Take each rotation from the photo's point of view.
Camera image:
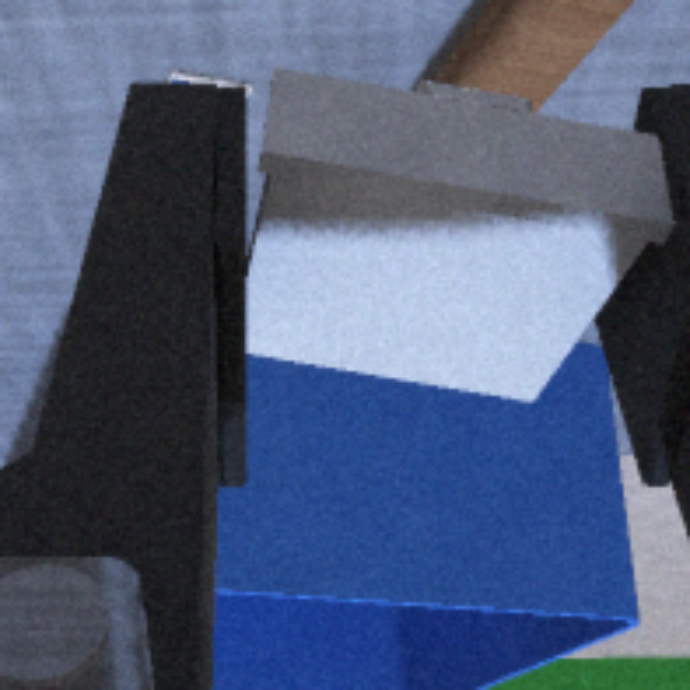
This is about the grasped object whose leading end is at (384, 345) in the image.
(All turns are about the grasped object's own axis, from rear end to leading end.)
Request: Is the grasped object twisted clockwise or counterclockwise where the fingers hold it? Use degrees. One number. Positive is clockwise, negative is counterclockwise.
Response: 8
